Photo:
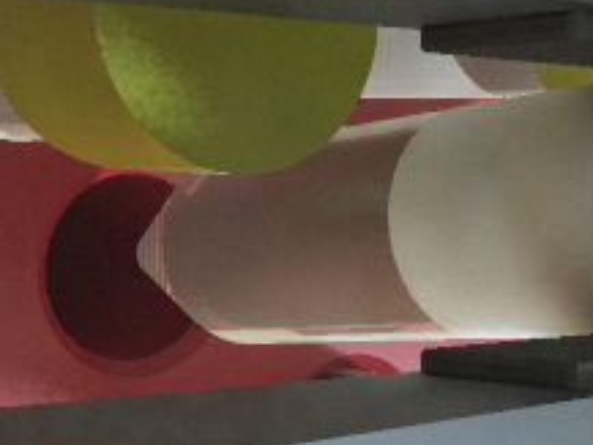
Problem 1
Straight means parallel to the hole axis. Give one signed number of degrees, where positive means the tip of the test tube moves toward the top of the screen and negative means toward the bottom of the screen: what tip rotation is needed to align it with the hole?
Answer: 6.2
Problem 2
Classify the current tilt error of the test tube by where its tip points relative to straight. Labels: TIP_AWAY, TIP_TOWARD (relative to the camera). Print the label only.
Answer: TIP_AWAY
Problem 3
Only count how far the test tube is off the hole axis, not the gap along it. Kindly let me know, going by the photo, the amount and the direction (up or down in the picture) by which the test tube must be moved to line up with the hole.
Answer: Down, 1.5 mm
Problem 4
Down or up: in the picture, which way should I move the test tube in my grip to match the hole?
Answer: down
